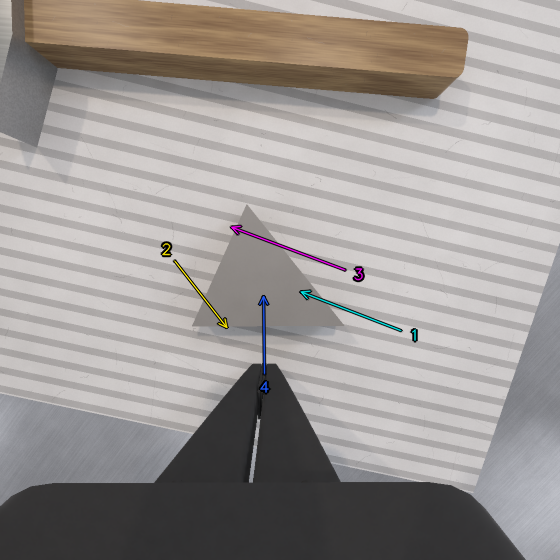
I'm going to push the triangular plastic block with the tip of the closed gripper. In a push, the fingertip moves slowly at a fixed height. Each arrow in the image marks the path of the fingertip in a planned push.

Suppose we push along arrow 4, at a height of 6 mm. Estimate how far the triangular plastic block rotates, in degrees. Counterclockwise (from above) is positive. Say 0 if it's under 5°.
0
